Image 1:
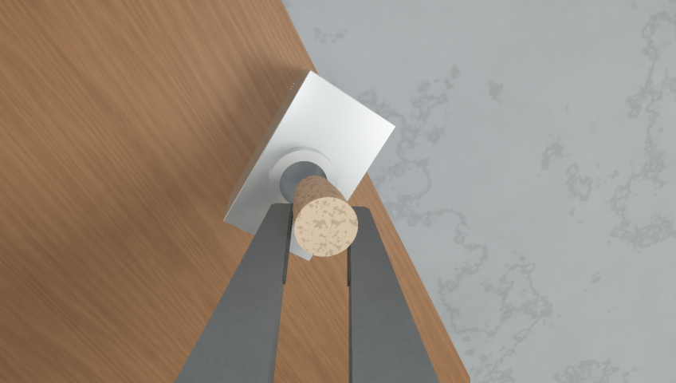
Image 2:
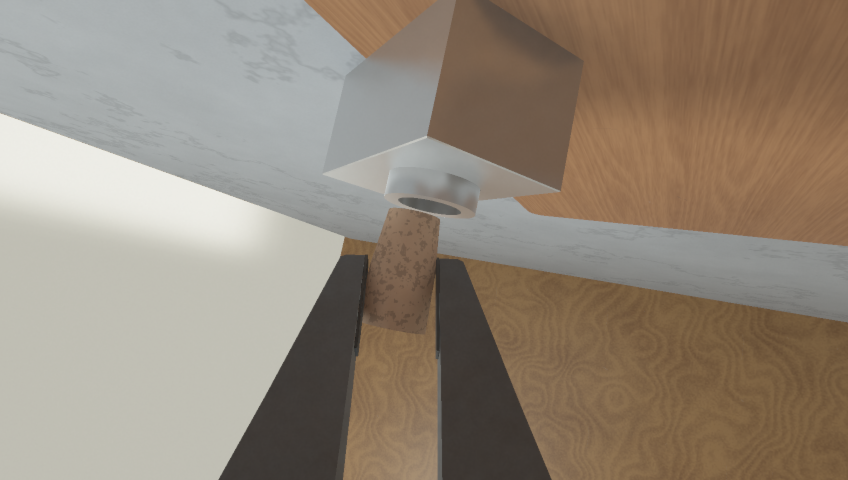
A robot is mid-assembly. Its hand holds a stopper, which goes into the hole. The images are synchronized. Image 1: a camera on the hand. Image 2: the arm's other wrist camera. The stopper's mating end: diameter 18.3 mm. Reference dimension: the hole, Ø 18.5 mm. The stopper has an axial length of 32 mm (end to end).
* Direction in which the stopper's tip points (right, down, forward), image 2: [0.20, -0.97, 0.11]
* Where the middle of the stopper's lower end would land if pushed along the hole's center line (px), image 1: (313, 191)

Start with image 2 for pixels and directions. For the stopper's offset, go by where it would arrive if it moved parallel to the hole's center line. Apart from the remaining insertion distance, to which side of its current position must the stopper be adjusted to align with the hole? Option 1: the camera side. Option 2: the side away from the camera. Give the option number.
2
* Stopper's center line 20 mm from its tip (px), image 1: (321, 213)
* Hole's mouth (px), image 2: (429, 206)

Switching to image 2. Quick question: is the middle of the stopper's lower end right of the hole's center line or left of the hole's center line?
Left

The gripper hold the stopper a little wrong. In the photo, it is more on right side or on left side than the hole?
Left side
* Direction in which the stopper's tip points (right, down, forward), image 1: [-0.18, -0.31, 0.93]
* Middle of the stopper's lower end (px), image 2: (414, 214)

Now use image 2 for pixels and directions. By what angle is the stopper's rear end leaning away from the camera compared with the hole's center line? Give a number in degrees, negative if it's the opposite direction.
0
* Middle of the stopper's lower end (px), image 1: (314, 194)
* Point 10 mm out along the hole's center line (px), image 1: (306, 192)
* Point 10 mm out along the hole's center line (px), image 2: (422, 240)
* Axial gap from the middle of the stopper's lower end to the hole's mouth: 4 mm
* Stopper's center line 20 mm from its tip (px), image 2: (399, 284)
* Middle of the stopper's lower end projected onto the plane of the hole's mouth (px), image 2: (417, 202)
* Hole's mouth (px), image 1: (303, 184)

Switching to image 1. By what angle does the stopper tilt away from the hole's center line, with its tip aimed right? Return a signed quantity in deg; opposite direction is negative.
0

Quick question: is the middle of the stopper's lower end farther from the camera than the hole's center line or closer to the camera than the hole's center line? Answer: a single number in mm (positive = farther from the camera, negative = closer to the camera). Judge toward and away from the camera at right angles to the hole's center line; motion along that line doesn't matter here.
+4
